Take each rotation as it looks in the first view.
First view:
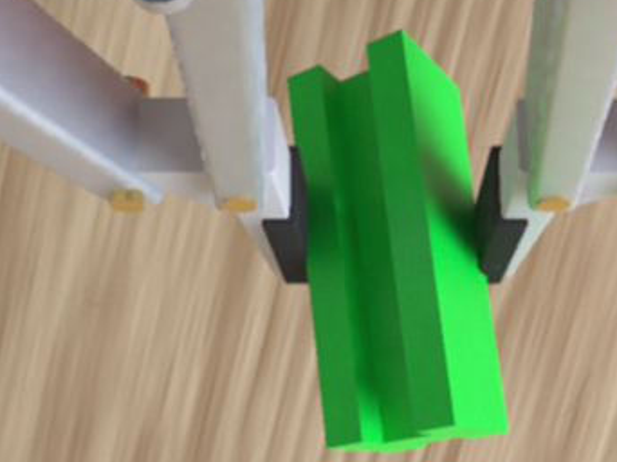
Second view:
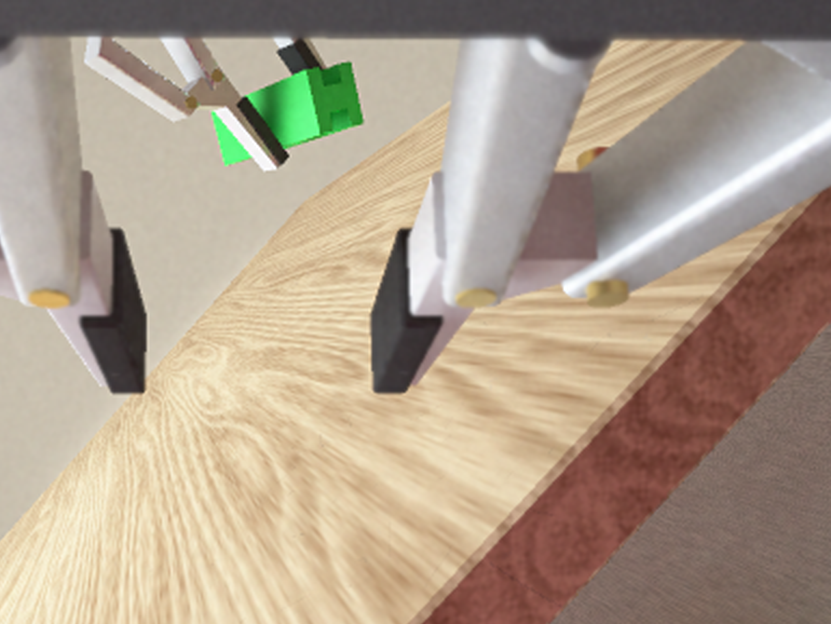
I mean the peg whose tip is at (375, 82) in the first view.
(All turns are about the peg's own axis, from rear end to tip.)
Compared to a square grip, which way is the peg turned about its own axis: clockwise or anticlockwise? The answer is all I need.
Anticlockwise
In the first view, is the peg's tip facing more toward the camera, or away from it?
Away
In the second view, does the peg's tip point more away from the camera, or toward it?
Toward
